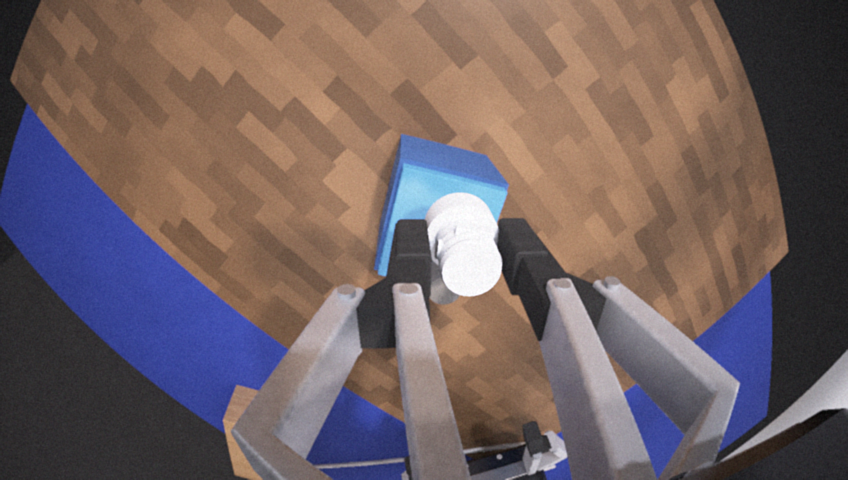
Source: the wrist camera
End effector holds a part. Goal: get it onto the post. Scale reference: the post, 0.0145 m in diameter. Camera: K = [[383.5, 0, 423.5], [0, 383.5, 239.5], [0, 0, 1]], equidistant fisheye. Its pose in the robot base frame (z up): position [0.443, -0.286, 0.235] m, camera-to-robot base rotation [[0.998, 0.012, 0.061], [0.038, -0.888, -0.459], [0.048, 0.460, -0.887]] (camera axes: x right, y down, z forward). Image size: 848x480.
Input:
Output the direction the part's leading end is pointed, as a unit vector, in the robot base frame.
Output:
[0.00, 0.00, -1.00]

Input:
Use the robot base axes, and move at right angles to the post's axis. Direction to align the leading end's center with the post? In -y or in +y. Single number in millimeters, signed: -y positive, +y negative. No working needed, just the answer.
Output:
34

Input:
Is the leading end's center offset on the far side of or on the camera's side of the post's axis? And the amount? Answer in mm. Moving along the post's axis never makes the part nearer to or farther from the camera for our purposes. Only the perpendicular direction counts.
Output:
33 mm to the camera's side

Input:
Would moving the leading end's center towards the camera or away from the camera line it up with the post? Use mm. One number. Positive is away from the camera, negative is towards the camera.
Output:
33

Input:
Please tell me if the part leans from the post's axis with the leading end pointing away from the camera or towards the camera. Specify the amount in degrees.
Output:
0°

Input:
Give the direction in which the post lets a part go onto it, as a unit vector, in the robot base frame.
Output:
[0.00, 0.00, -1.00]
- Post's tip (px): (444, 291)
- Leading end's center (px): (458, 224)
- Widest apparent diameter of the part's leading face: 68 px
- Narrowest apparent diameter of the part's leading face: 61 px
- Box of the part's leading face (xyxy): [424, 192, 491, 254]
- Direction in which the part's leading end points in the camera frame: [-0.05, -0.46, 0.89]
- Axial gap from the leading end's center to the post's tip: 5 mm
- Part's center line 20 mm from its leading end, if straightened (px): (465, 250)
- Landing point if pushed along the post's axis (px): (456, 219)
